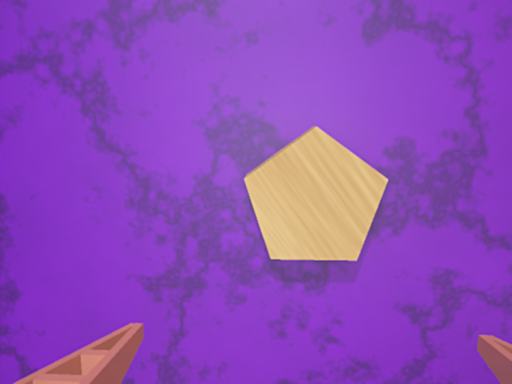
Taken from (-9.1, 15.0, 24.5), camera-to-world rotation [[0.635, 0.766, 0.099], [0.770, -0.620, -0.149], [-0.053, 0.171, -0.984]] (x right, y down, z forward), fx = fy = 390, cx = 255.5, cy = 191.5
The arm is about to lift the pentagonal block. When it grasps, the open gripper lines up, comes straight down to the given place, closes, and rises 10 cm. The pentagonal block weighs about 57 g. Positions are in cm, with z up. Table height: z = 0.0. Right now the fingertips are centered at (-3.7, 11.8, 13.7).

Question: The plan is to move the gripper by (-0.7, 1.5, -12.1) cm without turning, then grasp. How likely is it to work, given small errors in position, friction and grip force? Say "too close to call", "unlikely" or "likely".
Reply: likely
